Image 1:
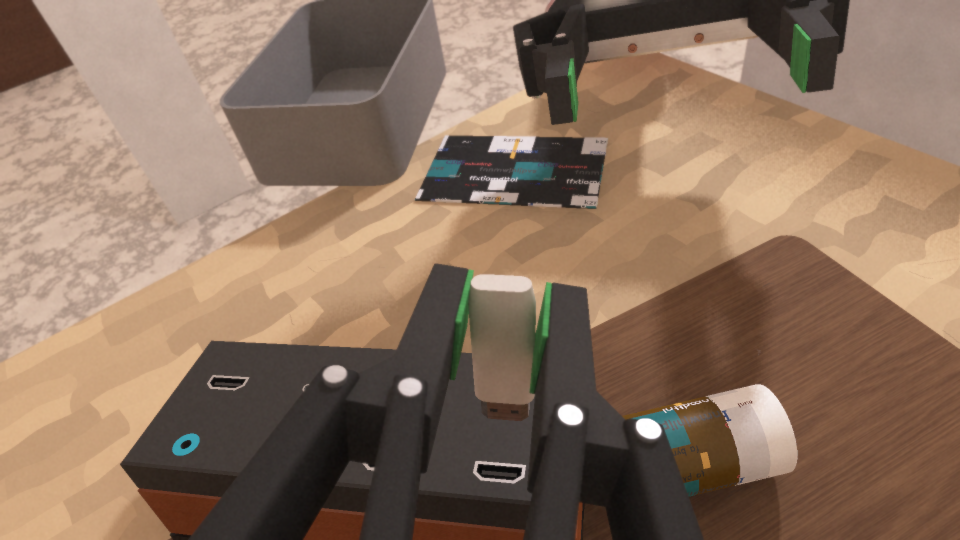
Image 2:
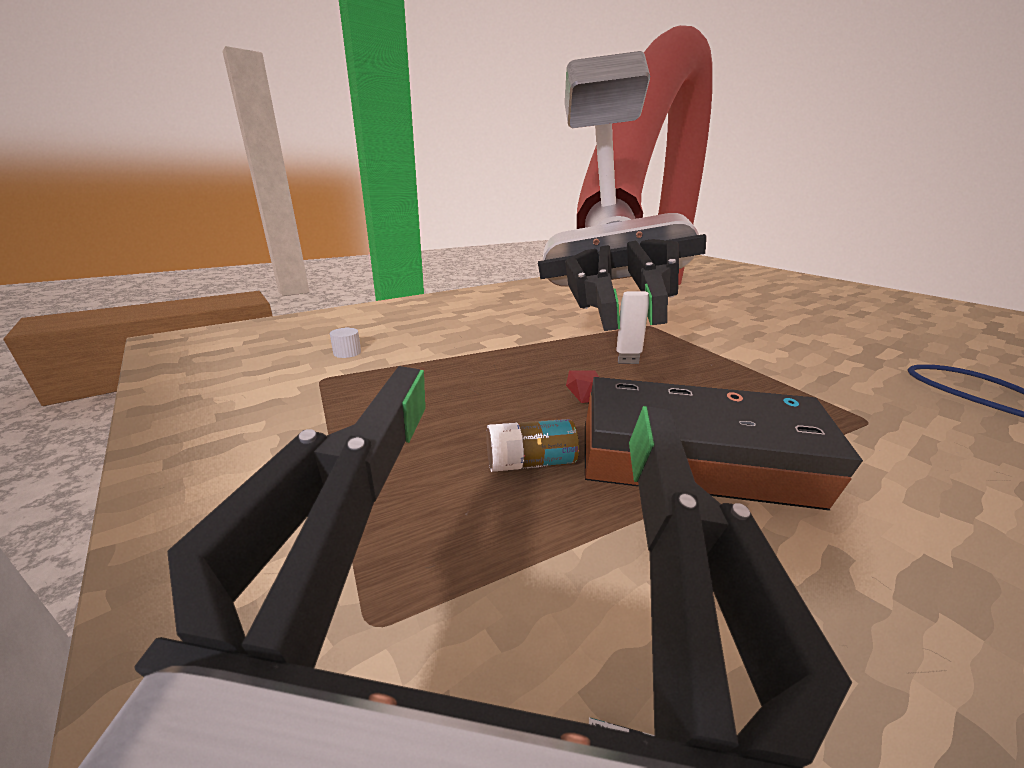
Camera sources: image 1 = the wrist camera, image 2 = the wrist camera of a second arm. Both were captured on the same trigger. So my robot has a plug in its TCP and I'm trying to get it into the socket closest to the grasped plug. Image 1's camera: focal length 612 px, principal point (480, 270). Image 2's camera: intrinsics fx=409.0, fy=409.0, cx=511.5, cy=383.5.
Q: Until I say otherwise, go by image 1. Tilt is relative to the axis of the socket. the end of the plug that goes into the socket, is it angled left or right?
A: left
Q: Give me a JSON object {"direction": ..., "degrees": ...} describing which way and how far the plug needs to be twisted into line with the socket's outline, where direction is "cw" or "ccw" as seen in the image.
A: {"direction": "cw", "degrees": 2}
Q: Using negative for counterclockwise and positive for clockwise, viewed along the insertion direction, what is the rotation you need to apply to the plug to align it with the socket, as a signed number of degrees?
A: +2°
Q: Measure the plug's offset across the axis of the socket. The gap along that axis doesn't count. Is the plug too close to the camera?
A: No.
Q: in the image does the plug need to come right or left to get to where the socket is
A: left
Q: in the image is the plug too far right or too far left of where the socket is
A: too far right
